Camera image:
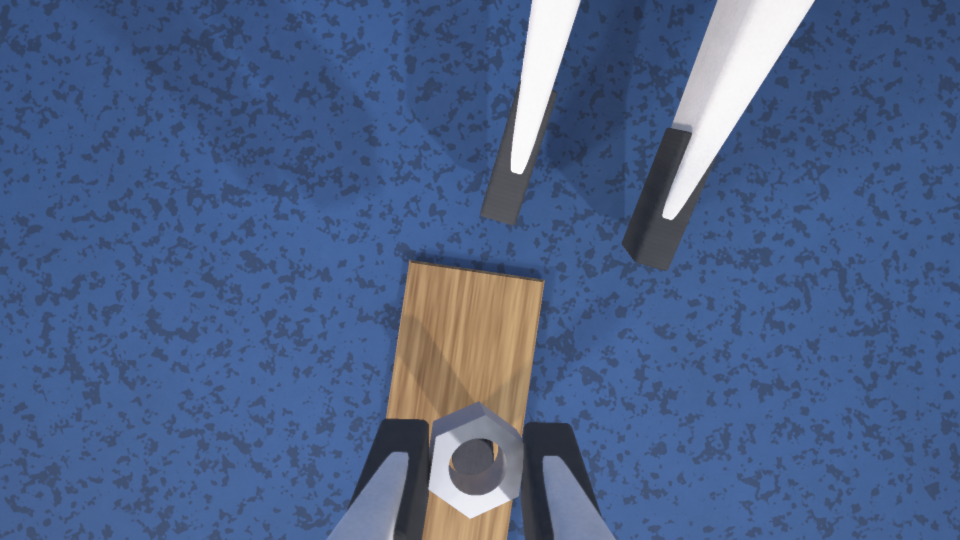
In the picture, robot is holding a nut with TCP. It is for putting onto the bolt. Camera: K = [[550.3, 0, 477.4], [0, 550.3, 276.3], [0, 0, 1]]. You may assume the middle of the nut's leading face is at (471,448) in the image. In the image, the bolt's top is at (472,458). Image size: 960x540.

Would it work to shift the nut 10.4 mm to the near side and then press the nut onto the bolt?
Not yet. That move goes the wrong way. Tilt the nut's rear end 8° left and 4° to the near side, pivoting on its leading end. Move the nut 10.4 mm to the far side. Then slide it straight on.
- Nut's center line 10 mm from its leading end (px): (477,466)
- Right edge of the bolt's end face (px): (493,459)
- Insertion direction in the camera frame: [0.00, 0.01, 1.00]
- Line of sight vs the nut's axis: 22°
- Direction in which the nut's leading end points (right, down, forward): [-0.14, -0.07, 0.99]
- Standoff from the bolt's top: 25.9 mm
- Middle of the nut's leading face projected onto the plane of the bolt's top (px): (472,420)
